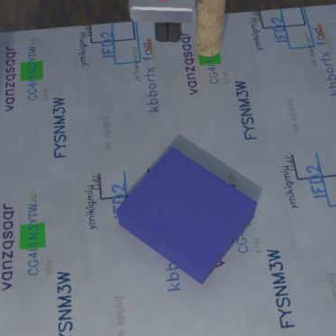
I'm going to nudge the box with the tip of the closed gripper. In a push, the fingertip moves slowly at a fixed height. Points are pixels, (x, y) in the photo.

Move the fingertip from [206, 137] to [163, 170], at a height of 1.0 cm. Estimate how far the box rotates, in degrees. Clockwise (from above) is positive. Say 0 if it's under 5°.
-17

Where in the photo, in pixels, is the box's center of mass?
[186, 214]

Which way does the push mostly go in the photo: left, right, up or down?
left
